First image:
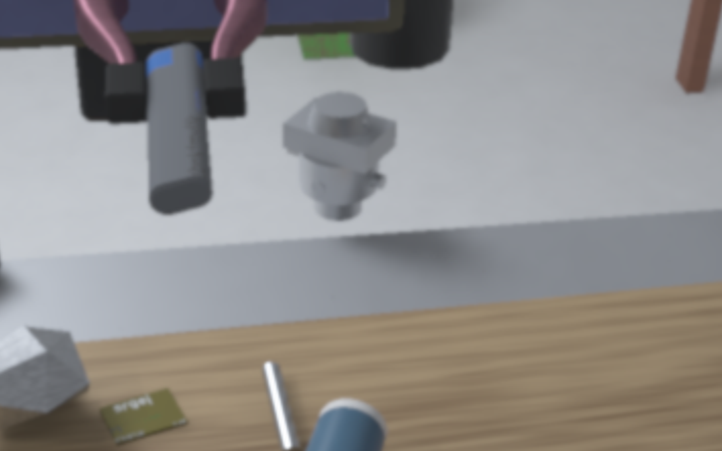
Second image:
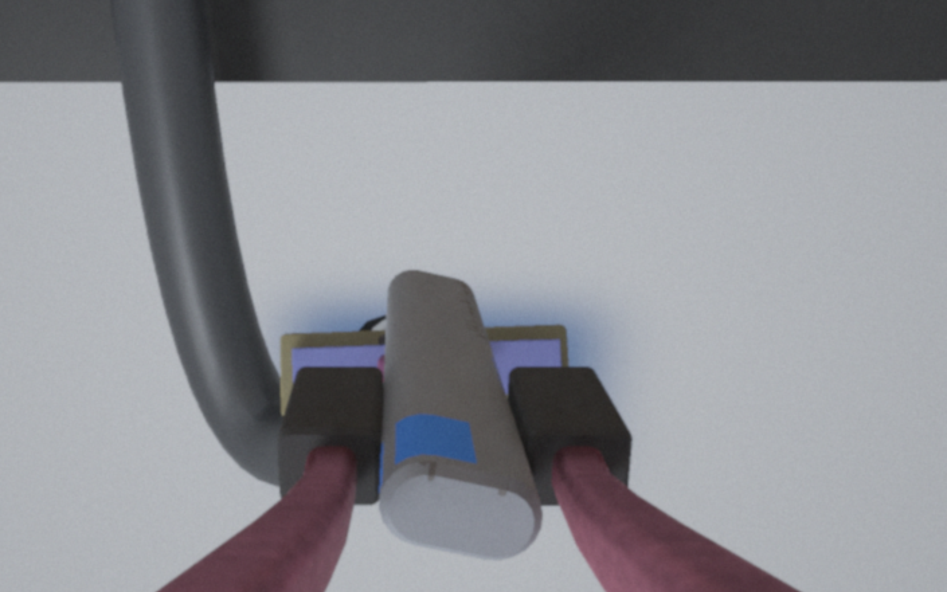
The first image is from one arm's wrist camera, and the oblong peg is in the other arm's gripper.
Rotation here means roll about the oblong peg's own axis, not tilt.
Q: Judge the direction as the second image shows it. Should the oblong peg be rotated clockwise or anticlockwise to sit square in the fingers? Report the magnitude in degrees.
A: anticlockwise, 13 degrees

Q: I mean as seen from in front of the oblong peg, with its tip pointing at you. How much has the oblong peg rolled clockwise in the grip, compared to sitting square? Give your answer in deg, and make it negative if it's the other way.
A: -13

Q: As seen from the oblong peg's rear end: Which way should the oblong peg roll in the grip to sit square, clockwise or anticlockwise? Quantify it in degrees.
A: anticlockwise, 13 degrees

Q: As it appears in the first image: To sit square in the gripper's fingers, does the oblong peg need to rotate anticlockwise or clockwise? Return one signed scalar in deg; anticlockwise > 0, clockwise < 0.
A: -13
